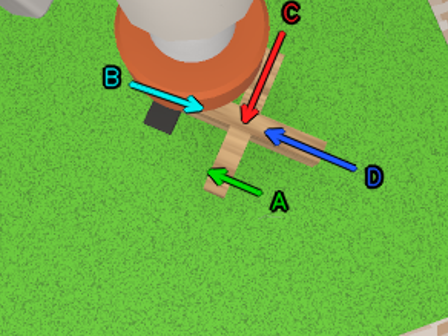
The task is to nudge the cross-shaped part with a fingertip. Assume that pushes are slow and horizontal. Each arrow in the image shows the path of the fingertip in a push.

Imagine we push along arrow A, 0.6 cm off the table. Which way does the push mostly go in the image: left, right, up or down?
left

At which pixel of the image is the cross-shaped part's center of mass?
[244, 123]

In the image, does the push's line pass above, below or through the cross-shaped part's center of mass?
Below it

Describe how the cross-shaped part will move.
It slides, and turns clockwise by about 25° (seen from above).
